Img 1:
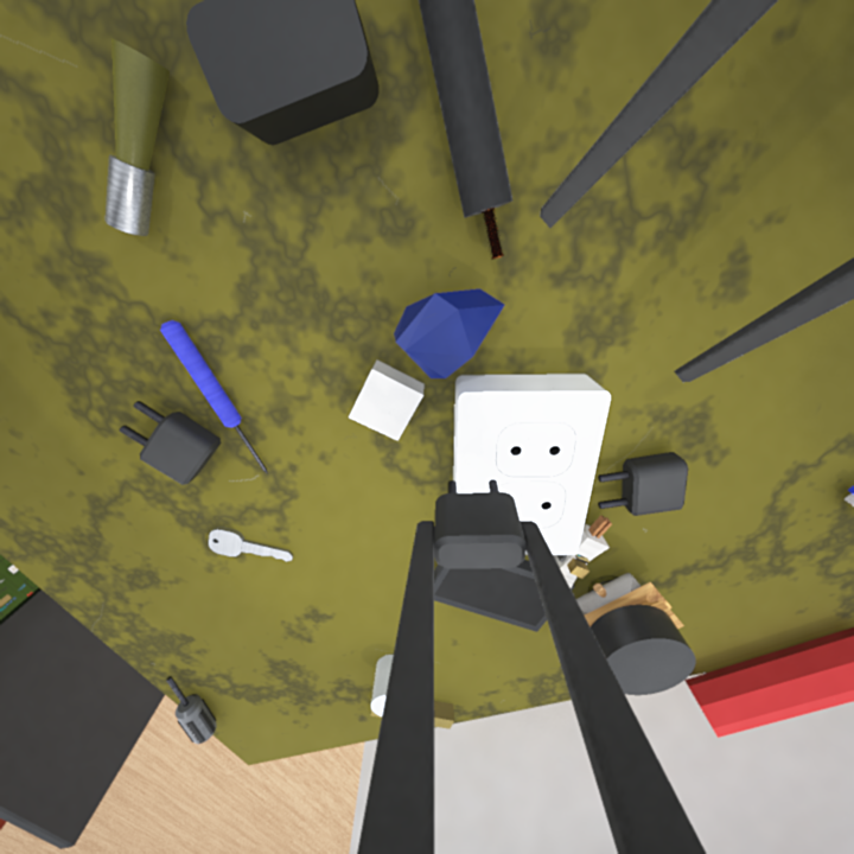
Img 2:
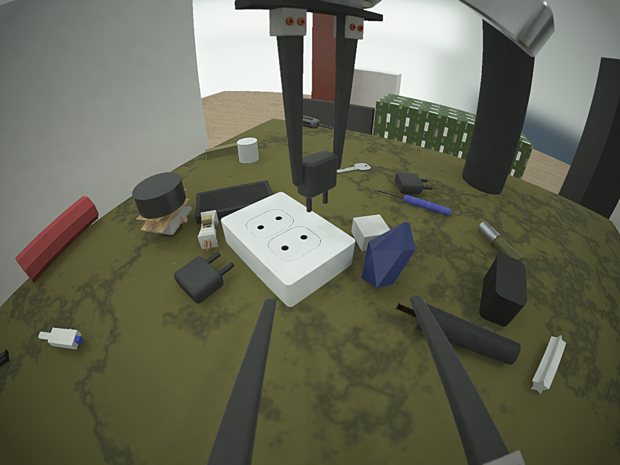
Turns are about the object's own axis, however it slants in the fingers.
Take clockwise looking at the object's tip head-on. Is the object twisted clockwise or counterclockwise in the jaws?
clockwise
